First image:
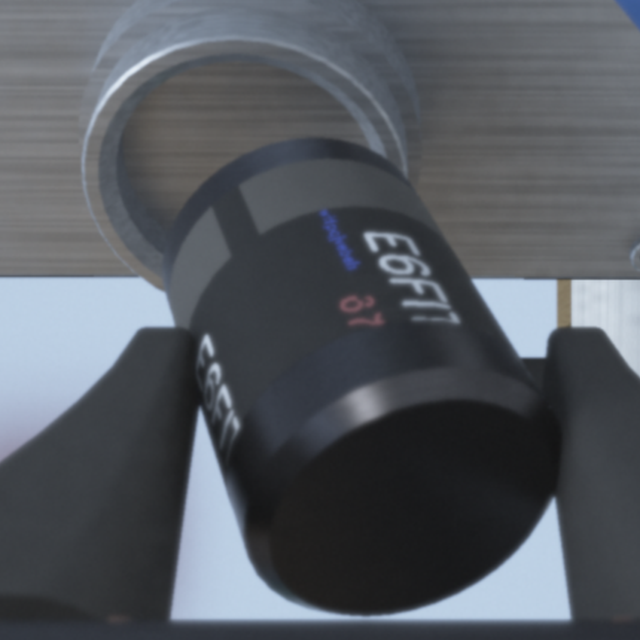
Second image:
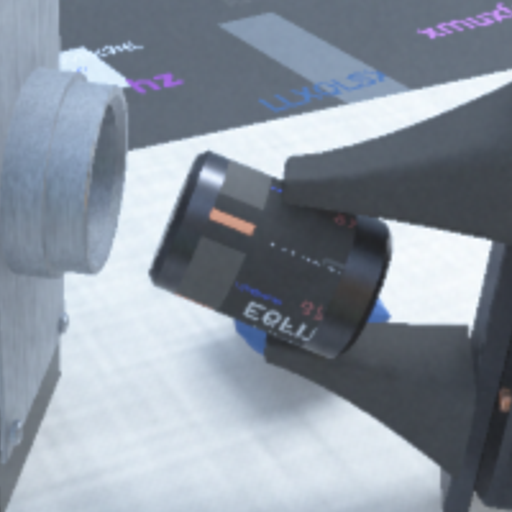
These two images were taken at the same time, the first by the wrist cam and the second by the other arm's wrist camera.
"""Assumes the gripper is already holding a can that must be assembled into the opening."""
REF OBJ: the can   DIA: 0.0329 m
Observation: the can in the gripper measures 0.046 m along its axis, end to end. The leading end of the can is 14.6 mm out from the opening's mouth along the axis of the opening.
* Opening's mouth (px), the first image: (245, 189)
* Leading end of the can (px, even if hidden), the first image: (292, 249)
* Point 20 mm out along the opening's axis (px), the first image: (231, 278)
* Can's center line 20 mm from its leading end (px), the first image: (338, 347)
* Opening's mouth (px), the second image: (108, 180)
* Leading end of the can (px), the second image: (172, 214)
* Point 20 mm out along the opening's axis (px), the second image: (196, 191)
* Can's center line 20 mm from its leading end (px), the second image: (254, 248)
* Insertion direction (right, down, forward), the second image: [-0.97, -0.12, 0.19]
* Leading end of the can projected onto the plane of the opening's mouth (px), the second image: (108, 206)
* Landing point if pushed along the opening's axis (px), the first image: (298, 185)

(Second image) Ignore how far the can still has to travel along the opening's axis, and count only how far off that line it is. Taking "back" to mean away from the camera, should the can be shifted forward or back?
forward

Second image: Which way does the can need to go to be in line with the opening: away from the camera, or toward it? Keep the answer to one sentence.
It needs to go toward the camera.

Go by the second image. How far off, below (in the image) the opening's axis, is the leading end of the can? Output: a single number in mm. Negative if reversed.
5.7

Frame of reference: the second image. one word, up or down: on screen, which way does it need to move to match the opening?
up

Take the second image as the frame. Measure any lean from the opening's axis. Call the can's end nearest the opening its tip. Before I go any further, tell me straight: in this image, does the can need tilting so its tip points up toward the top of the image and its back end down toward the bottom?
No

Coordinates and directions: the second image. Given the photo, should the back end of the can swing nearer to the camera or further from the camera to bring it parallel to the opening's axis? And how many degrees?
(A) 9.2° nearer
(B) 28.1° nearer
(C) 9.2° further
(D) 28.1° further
A

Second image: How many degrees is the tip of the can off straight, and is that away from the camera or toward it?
9.2°, toward the camera

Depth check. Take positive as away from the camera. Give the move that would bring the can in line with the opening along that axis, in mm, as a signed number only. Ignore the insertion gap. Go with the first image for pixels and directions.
+1.6

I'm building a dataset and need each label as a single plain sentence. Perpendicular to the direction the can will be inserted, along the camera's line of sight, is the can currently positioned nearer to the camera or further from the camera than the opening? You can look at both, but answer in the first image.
It is positioned nearer to the camera.
